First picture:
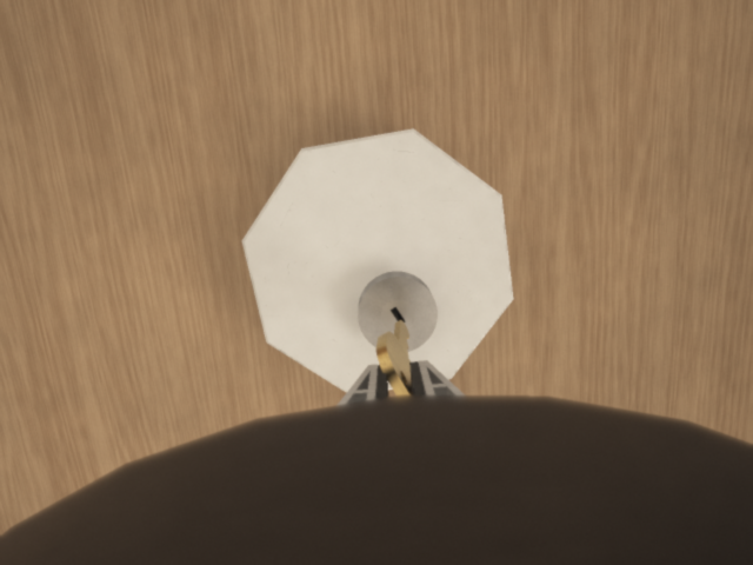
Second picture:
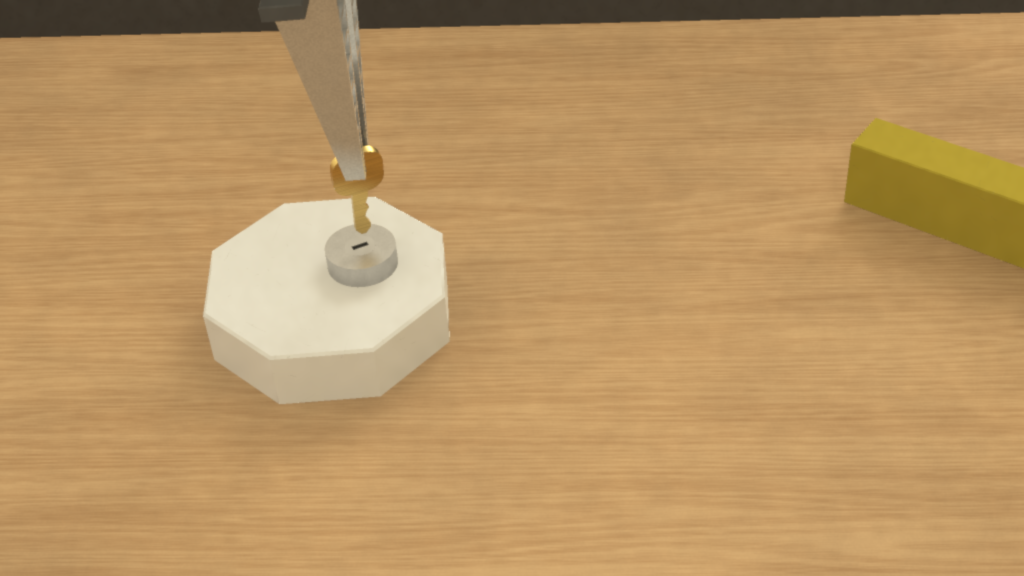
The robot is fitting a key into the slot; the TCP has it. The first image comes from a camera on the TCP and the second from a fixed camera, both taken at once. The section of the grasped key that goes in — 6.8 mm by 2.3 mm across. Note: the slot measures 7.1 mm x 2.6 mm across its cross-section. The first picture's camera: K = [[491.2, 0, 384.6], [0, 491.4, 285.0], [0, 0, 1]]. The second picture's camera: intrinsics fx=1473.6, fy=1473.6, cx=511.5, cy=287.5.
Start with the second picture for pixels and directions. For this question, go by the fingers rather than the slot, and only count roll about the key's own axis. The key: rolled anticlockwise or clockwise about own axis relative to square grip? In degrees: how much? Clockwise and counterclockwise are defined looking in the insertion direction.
24.6 degrees anticlockwise

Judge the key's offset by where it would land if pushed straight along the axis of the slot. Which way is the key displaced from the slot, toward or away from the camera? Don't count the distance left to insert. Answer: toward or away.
away

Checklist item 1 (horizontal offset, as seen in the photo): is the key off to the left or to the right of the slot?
Right

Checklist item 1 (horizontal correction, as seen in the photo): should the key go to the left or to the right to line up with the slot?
Left

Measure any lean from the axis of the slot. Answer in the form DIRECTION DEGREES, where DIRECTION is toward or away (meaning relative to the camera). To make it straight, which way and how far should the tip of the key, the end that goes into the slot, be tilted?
toward 6.5

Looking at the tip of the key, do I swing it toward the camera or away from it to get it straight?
Toward
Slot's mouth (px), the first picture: [397, 315]
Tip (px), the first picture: [402, 326]
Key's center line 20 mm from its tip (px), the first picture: [401, 349]
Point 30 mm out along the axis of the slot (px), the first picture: [404, 343]
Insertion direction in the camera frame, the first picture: [-0.04, -0.23, 0.97]
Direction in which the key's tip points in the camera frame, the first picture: [0.06, -0.29, 0.96]
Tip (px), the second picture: [363, 231]
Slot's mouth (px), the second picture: [360, 245]
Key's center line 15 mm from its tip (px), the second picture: [360, 206]
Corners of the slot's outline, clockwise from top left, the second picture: [351, 246], [366, 241], [369, 244], [353, 250]
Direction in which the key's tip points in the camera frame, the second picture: [0.00, 0.67, 0.74]
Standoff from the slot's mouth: 6.7 mm
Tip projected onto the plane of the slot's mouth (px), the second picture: [365, 243]
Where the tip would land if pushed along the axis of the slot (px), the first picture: [401, 320]

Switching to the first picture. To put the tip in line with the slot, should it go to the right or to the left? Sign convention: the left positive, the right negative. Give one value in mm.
0.9

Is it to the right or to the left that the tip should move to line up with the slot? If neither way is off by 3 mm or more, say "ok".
ok

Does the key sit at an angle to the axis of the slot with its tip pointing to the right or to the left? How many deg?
6.4 degrees right
